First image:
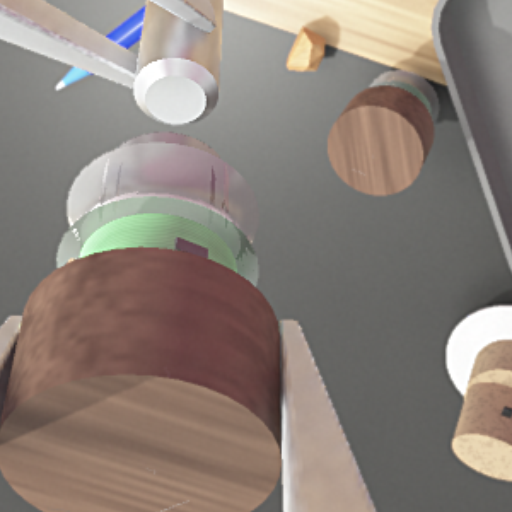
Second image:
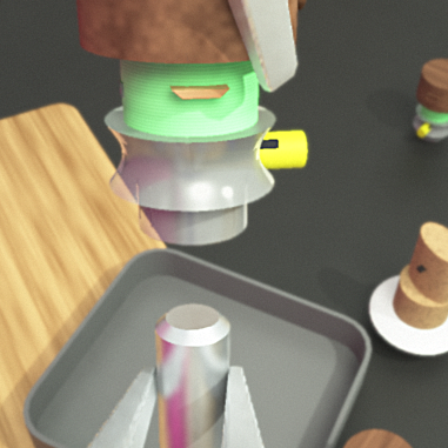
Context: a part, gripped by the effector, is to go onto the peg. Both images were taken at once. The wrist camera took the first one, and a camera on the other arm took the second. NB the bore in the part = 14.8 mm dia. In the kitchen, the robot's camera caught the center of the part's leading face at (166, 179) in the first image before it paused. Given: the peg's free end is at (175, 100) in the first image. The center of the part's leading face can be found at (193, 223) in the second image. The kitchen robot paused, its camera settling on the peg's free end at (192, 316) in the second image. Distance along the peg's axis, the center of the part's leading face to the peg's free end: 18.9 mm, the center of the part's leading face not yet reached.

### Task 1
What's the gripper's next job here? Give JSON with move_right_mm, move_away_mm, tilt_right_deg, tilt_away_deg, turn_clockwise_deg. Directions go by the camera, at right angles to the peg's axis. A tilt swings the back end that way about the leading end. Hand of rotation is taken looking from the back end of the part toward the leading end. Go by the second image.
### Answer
{"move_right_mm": -0.3, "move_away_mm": 0.0, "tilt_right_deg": 1, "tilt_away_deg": 0, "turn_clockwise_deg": 0}
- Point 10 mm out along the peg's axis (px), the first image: (171, 139)
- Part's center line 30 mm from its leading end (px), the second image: (189, 48)
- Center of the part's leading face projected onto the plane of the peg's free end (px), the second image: (194, 316)
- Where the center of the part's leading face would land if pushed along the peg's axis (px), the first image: (174, 101)
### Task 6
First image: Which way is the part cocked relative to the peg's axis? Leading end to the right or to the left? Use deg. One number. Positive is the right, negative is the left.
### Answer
0
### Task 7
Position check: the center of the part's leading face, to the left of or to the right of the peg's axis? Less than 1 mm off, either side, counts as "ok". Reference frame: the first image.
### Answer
ok
